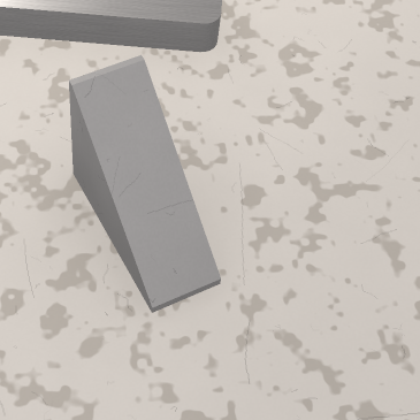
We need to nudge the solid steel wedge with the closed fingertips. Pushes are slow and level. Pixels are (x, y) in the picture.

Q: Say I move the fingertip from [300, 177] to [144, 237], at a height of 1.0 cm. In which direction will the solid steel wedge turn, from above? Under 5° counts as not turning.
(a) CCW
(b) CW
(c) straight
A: b
